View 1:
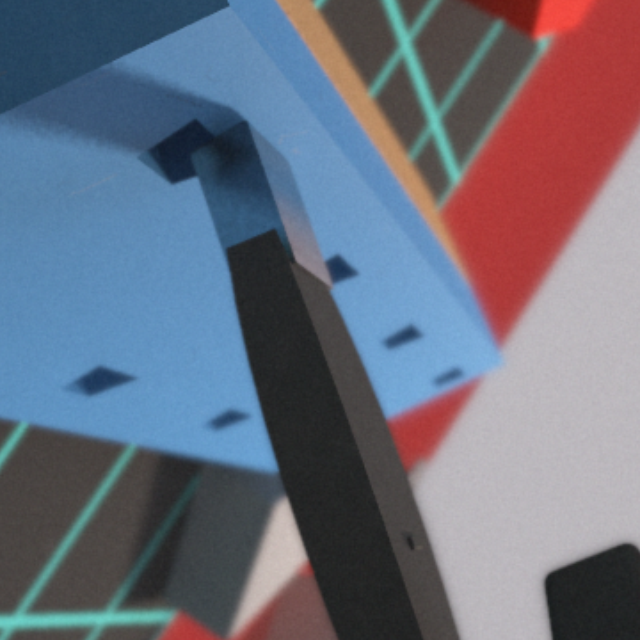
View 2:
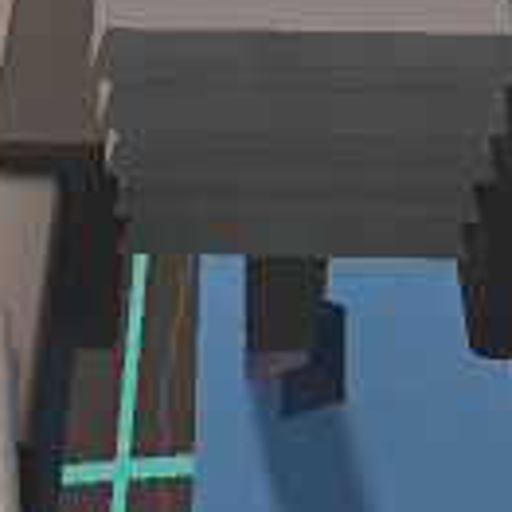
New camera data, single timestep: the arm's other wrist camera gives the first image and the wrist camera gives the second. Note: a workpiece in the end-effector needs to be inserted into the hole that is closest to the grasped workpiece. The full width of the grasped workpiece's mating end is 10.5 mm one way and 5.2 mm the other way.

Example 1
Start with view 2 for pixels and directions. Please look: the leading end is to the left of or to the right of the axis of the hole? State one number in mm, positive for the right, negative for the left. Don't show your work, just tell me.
-2.9
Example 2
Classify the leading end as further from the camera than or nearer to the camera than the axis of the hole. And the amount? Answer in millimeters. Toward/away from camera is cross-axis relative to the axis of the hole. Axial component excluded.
2.8 mm further
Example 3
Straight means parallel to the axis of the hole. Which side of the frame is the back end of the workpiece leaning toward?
Right
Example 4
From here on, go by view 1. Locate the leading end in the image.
[236, 151]
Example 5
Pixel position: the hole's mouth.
[187, 156]
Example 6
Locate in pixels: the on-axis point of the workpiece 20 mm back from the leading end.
[320, 394]
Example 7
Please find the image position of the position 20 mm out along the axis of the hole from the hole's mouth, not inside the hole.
[285, 398]
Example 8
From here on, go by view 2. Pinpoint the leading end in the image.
[275, 318]
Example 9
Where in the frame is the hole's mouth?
[313, 351]
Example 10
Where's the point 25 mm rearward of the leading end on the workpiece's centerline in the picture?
[281, 211]
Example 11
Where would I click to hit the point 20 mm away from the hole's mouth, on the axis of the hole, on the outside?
[306, 270]
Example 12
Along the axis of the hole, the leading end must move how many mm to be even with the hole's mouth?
0.3 mm
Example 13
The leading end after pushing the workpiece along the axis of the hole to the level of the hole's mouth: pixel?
[275, 319]
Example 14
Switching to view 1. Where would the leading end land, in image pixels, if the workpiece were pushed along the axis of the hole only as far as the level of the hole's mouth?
[235, 148]
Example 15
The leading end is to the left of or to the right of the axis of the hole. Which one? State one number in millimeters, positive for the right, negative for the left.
3.6
